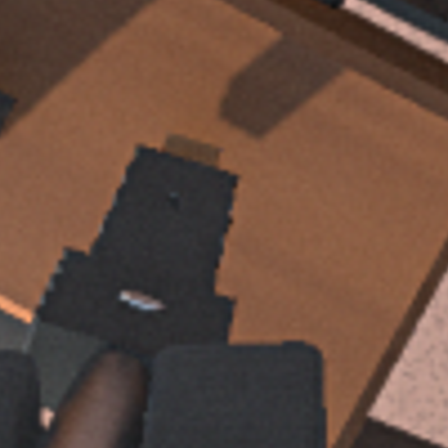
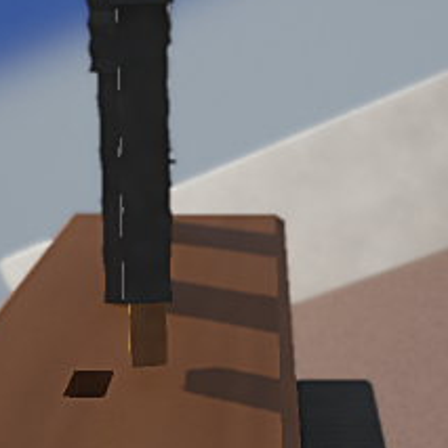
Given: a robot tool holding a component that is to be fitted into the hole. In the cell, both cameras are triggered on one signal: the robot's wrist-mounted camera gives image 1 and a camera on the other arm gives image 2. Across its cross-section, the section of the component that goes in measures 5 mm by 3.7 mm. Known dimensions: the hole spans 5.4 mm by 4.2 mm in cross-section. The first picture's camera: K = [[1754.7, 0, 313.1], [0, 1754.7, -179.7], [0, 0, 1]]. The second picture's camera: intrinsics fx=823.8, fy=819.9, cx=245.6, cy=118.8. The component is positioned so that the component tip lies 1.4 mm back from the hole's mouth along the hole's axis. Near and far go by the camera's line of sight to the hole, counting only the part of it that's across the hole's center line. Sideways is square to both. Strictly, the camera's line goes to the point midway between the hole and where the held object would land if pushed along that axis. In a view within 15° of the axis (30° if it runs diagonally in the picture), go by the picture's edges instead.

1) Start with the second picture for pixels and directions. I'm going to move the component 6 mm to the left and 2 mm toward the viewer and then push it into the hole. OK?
Not yet. Swing the component's rear end 3° away from the viewer, pivoting on its tip. Turn it 10° clockwise, as seen from its rear end. Then make that move, and slide it straight in.
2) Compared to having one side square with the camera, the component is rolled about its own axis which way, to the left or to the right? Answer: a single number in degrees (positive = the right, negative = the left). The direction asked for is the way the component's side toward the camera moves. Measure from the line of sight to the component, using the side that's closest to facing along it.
+2
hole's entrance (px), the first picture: [197, 224]
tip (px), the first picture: [189, 158]
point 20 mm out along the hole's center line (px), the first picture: [164, 302]
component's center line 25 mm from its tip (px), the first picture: [158, 251]
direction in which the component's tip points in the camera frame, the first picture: [0.02, -0.09, 1.00]
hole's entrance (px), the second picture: [89, 383]
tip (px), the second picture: [148, 354]
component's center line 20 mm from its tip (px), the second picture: [144, 172]
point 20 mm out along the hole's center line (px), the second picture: [80, 192]
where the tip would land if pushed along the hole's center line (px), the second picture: [148, 367]
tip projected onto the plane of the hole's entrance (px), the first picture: [191, 154]
